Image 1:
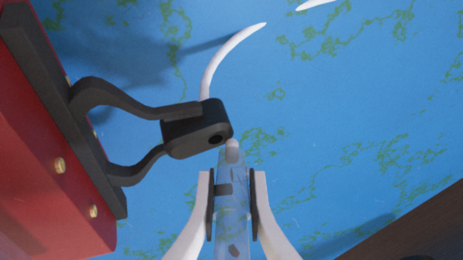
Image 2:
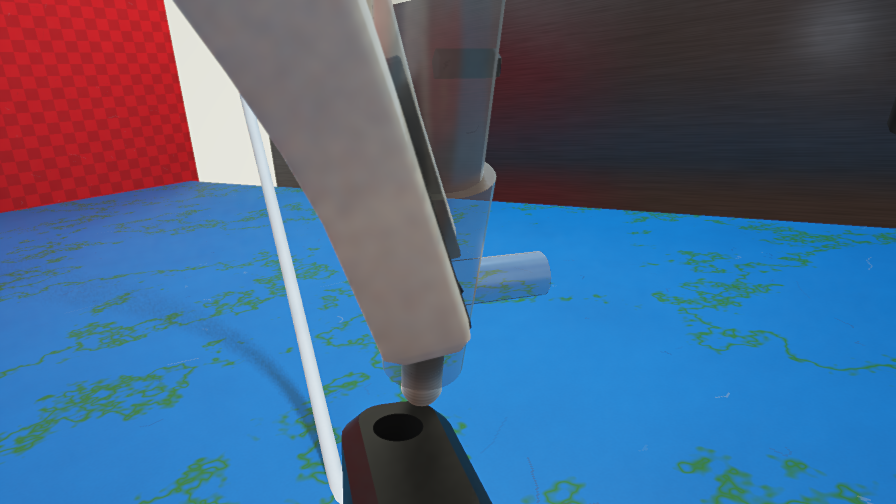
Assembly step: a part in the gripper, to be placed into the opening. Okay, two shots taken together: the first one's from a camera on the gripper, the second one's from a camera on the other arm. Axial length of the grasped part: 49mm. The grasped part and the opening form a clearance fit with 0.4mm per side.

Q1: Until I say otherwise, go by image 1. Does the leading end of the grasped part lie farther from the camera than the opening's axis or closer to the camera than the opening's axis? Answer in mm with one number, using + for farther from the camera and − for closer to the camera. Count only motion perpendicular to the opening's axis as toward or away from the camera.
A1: 4.0
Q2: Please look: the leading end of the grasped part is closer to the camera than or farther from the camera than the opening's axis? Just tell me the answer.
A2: Farther
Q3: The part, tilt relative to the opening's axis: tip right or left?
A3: Right
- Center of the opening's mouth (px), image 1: [215, 139]
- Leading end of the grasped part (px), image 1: [231, 141]
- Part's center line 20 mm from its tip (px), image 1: [231, 186]
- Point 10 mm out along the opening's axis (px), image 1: [222, 160]
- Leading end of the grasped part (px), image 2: [421, 394]
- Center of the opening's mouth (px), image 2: [398, 426]
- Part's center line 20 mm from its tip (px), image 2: [426, 266]
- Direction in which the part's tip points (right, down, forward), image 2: [-0.06, 0.86, 0.51]
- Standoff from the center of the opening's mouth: 0.7 mm
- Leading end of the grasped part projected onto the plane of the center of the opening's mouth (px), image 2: [421, 399]
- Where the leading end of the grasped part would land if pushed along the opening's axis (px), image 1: [231, 140]
